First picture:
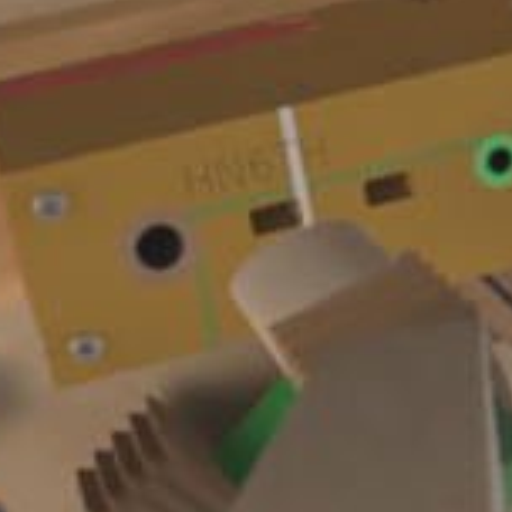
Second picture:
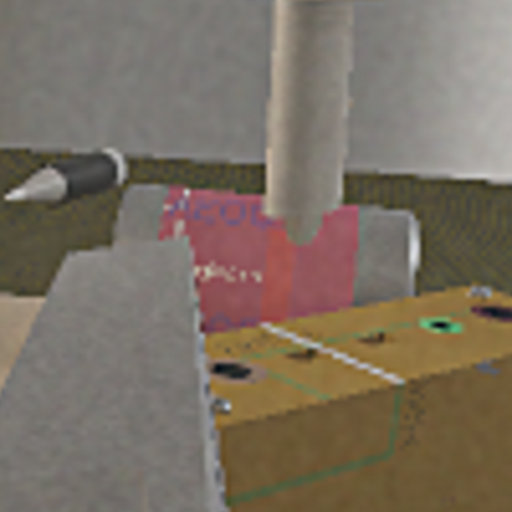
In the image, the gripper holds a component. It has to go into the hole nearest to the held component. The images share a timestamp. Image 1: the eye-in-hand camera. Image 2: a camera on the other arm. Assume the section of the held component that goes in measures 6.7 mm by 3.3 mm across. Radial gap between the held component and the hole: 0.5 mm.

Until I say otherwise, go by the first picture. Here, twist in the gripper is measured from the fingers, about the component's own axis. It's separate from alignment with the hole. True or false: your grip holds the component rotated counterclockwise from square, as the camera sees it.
True

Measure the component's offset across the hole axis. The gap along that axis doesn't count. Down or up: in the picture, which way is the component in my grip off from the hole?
up

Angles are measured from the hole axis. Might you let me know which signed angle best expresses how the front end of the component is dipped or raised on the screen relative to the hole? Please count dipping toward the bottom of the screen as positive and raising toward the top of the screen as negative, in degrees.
+3°

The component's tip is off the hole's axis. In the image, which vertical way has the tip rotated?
Down

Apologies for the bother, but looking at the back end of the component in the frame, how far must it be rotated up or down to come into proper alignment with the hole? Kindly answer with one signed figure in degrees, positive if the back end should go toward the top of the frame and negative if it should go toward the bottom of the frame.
-3°

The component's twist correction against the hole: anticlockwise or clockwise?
The twist correction is clockwise.

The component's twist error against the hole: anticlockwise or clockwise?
The twist error is anticlockwise.

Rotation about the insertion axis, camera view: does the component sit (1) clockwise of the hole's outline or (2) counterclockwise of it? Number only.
2

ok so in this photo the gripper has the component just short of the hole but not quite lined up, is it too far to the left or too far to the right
too far to the left

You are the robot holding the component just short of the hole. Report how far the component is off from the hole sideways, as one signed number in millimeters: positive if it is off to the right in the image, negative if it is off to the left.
-2.9 mm
